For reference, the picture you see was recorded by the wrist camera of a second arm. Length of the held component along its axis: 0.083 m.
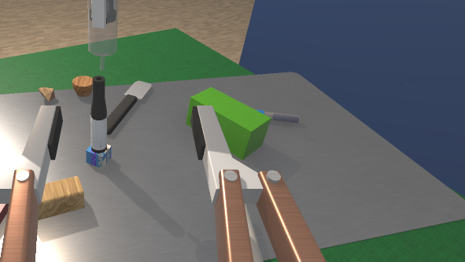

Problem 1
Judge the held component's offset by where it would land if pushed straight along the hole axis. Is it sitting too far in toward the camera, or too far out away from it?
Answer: Too far out away from it
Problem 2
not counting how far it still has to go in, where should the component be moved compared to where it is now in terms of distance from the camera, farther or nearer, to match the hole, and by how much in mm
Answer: nearer, 4 mm
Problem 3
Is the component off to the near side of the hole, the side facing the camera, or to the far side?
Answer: far
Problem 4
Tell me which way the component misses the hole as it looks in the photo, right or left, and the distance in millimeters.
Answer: Right, 3 millimeters
